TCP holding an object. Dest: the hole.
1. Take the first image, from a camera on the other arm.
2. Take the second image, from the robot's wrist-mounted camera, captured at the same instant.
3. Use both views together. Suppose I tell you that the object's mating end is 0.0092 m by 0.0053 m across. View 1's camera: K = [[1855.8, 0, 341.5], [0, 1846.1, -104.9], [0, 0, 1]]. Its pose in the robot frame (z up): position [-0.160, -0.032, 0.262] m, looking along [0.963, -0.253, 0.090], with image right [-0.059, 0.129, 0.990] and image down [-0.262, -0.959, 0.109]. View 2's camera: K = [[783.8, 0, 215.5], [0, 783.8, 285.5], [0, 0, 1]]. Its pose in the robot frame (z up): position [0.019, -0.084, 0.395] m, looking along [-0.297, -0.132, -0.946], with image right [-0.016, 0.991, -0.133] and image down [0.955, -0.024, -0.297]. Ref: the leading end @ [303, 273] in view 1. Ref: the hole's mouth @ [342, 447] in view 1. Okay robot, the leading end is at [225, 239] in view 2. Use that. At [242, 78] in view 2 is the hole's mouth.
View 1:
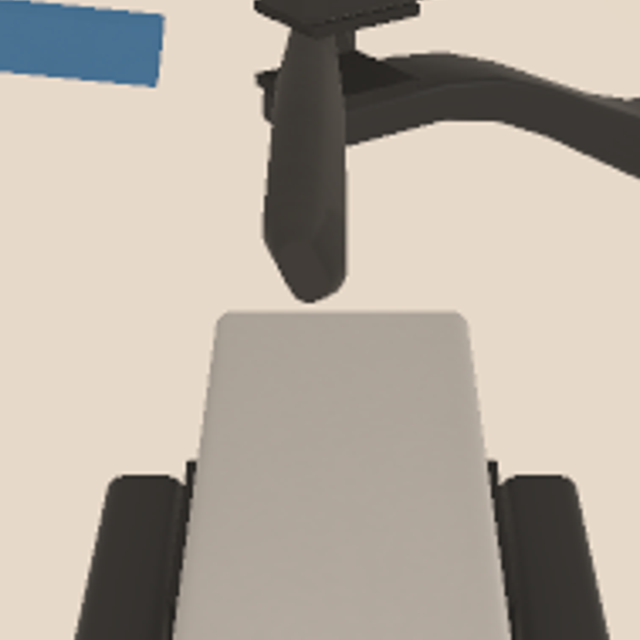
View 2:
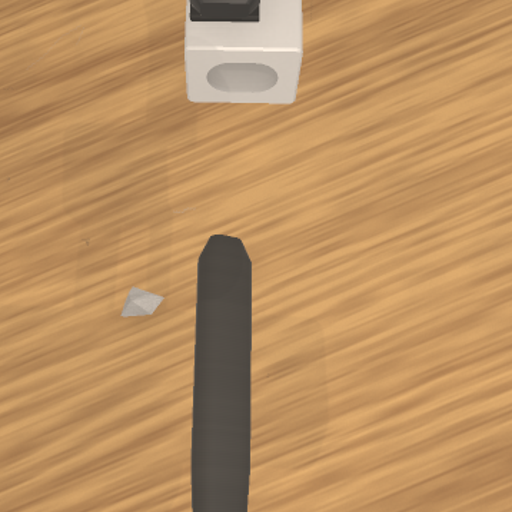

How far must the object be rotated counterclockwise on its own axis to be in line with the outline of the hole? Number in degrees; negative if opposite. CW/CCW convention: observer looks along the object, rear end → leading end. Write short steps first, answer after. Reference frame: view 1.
Across its leading end, its midline runs from [285, 280] to [321, 265]
Matched to the hole, that would run from [283, 273] to [323, 273]
So it's rolled about 25° clockwise
=> 25

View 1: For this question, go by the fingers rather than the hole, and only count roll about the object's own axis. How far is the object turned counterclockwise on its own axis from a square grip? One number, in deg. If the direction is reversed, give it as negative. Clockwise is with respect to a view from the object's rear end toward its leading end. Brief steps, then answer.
Across its leading end, its midline runs from [285, 280] to [321, 265]
Square in the fingers, that would run from [283, 273] to [323, 273]
So it's rolled about 25° clockwise
=> -25

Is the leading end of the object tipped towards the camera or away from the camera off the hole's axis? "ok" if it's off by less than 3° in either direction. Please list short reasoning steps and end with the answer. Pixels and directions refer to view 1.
Leading end at [303, 273]
50 mm back along its center line: [312, 58]
If it were straight, that would be at [312, 58]
The difference has a component of 0.0 px away from the camera
At about 8.92 px/mm, that's 0.0 / 8.92 = 0.0 mm
Its rear end leans asin(0.0 / 50) = 0° that way
=> ok

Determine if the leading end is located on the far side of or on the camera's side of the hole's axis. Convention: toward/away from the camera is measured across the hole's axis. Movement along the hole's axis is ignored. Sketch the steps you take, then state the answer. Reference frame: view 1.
View 1: leading end at [303, 273], hole at [342, 447]
View 2: leading end at [225, 239], hole at [242, 78]
Let g be the gap along the axis, d the offset away from view 1's camera, and s the offset to the right in view 1
s ≈ -3.0 mm
In view 1 it looks 13.3 mm out along the axis: 0.52 g - 0.85 d - 0.02 s = 13.3
In view 2 it looks 25.6 mm out along the axis: 0.81 g - 0.58 s = 25.6
Solving: g = 29.5 mm, d = 2.4 mm
=> Far side
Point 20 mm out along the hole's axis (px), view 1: [342, 301]
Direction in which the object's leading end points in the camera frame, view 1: [0.00, 0.26, -0.97]
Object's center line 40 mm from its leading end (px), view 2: [220, 490]
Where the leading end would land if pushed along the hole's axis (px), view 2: [228, 88]
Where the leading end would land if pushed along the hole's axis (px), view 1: [294, 479]

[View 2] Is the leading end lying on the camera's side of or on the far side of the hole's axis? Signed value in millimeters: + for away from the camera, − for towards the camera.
3.0

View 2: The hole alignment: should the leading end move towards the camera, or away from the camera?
Towards
